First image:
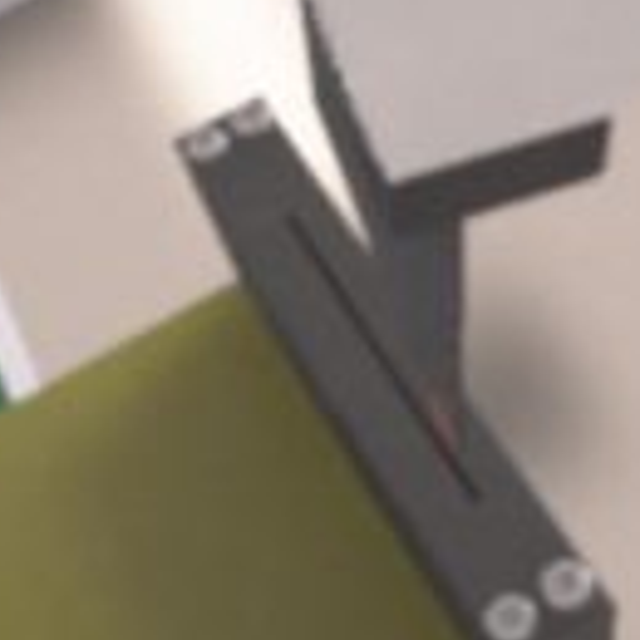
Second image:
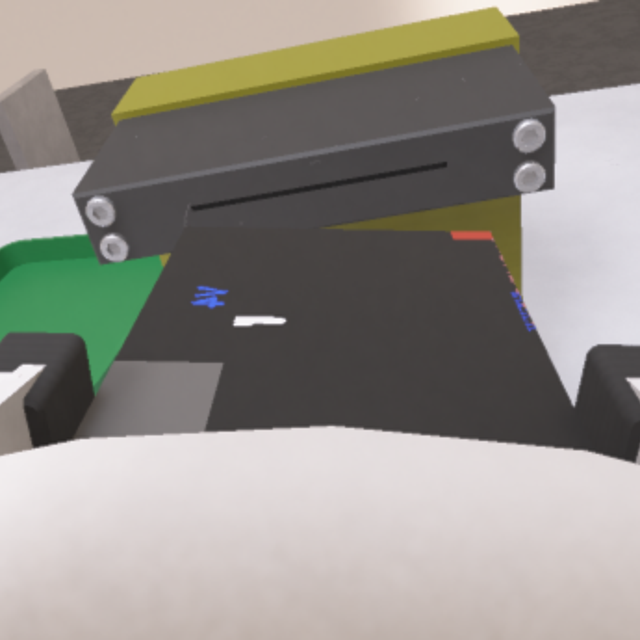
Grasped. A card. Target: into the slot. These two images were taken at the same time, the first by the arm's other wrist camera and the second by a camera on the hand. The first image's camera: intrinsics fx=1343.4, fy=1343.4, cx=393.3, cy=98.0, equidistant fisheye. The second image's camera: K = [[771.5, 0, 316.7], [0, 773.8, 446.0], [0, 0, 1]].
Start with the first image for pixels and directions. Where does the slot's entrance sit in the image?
(377, 350)
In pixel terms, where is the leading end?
(380, 265)
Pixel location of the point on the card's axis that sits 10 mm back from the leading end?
(376, 218)
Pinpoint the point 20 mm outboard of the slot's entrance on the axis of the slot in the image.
(354, 282)
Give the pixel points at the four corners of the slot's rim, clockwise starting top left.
(289, 223), (296, 219), (478, 493), (470, 497)
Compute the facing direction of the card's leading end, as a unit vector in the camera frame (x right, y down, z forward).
[0.04, 0.64, 0.77]
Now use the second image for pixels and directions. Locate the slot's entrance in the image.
(316, 187)
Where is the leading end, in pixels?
(337, 231)
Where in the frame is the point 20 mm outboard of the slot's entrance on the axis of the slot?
(314, 228)
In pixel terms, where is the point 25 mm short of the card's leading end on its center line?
(335, 285)
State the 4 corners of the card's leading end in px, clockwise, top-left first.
(193, 226), (482, 231), (481, 236), (193, 231)
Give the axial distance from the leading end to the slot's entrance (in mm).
28.7
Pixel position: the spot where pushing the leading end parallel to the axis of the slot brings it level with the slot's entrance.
(336, 170)
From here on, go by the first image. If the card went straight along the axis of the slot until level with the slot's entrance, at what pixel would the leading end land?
(410, 365)
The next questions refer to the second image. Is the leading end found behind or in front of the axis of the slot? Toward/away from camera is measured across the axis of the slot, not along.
in front
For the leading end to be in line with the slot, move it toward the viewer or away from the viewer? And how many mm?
3.5 mm away
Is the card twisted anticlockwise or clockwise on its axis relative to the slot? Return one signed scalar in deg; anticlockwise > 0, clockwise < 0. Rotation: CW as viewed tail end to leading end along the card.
-11
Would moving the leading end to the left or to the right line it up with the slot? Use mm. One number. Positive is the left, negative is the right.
4.1
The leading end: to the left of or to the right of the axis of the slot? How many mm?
4.1 mm right
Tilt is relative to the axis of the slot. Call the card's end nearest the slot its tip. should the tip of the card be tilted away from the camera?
no
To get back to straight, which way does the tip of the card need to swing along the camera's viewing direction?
Toward the camera
